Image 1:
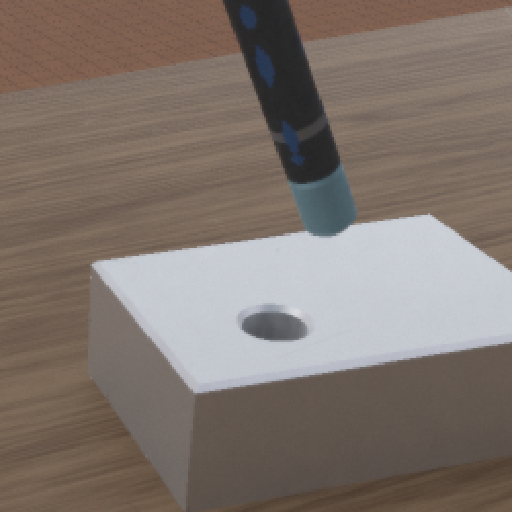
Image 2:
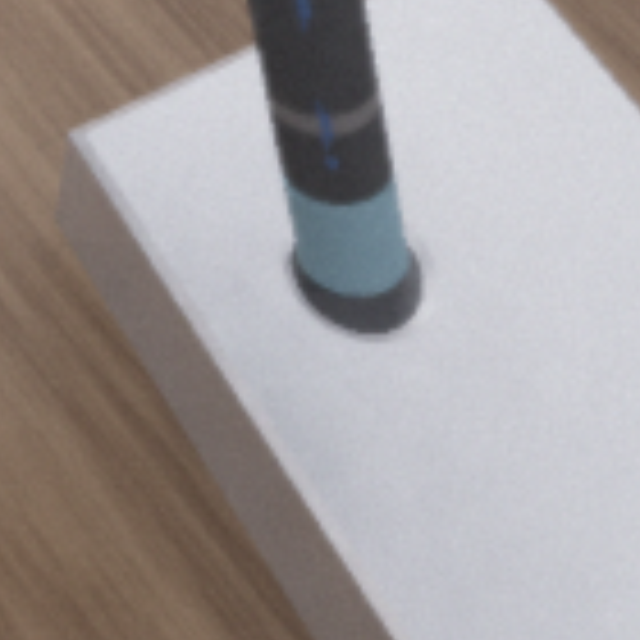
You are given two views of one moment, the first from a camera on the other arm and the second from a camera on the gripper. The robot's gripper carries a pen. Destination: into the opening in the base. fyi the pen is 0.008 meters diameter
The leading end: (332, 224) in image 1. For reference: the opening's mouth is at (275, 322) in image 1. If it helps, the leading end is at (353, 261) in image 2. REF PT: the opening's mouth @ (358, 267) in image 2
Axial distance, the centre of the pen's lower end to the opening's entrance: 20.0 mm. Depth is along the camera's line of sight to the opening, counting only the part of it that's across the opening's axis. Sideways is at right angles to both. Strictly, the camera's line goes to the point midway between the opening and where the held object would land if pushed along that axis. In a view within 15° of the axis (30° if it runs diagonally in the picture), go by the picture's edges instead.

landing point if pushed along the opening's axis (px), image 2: (316, 344)
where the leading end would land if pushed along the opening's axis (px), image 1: (317, 339)
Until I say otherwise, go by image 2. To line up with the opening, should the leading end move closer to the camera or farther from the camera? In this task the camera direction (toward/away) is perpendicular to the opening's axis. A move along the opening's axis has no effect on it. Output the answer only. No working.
farther
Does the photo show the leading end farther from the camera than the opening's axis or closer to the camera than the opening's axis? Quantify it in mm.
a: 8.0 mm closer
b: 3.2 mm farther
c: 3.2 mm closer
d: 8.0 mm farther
a
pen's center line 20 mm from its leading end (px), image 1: (294, 114)
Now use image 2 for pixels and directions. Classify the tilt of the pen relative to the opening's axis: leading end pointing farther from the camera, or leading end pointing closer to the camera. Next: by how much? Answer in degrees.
13 degrees closer
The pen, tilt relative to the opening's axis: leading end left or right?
right
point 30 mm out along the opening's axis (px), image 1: (294, 147)
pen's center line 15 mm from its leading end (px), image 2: (327, 121)
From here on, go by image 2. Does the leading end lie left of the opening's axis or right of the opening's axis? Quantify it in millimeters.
0.4 mm left
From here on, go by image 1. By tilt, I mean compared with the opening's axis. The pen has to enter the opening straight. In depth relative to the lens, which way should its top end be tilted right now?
Away from the lens
